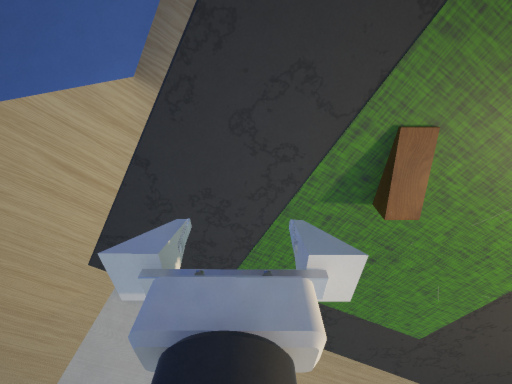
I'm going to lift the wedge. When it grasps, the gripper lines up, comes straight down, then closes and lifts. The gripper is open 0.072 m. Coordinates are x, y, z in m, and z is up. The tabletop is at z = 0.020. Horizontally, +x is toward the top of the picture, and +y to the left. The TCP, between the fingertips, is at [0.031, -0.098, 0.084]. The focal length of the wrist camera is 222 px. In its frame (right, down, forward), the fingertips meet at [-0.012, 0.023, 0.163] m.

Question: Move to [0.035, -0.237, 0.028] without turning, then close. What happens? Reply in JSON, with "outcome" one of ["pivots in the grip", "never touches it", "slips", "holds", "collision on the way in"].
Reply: {"outcome": "holds"}

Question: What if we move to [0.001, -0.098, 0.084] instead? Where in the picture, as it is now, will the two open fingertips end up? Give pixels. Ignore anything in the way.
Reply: [196, 250] and [286, 251]
